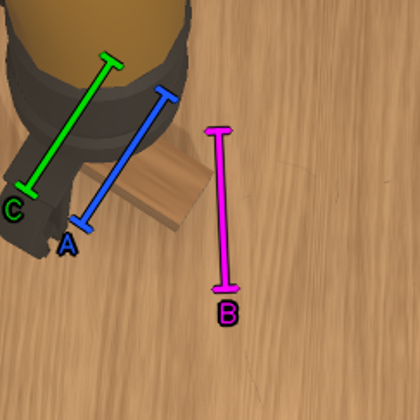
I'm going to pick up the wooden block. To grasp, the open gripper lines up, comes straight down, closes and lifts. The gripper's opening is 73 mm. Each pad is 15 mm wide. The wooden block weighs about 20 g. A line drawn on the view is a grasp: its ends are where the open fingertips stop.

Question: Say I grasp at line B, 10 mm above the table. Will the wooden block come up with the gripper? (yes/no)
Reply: no
